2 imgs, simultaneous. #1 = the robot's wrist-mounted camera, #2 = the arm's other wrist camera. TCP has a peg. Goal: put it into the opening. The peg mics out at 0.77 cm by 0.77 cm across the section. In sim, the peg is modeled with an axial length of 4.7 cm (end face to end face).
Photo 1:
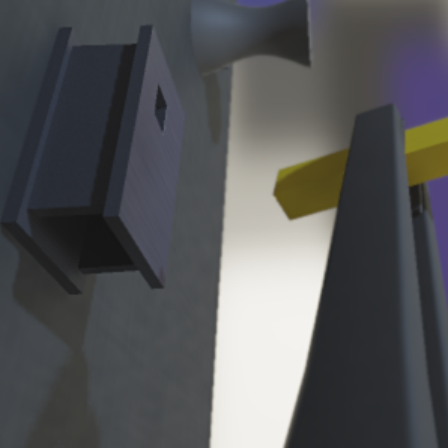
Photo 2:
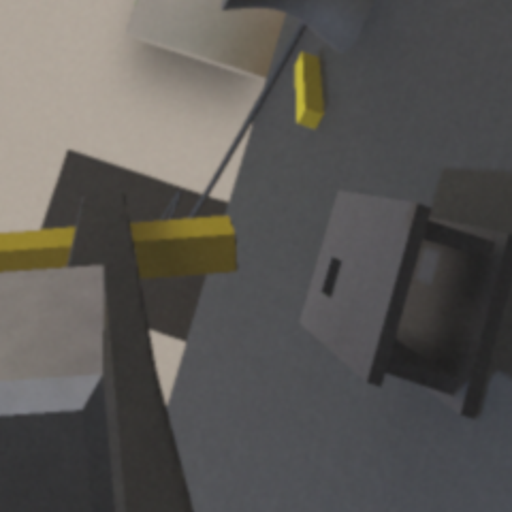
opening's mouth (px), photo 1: (161, 109)
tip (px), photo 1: (283, 195)
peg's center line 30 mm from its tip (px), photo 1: (421, 153)
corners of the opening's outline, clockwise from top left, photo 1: (158, 83), (167, 106), (163, 134), (154, 112)
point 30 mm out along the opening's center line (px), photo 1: (298, 103)
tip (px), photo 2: (233, 243)
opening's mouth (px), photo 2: (331, 276)
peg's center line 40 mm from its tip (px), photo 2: (23, 258)
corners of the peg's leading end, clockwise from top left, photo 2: (229, 215), (236, 233), (237, 271), (231, 252)
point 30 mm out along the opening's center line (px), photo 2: (199, 232)
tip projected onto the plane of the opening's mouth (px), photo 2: (368, 288)
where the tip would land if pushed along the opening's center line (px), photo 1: (149, 203)
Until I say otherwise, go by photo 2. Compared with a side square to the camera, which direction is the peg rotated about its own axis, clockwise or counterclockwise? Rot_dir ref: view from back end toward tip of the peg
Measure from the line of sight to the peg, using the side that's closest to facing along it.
clockwise
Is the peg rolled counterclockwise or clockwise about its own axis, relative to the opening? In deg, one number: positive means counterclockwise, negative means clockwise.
-20
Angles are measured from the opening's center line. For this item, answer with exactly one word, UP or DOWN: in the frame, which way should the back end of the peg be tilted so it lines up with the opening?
UP
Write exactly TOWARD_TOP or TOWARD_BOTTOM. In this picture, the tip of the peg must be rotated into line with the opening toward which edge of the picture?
TOWARD_BOTTOM
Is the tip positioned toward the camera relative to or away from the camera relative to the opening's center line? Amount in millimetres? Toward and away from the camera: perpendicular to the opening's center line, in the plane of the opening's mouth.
toward, 22.9 mm
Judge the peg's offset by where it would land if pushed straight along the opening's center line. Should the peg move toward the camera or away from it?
away
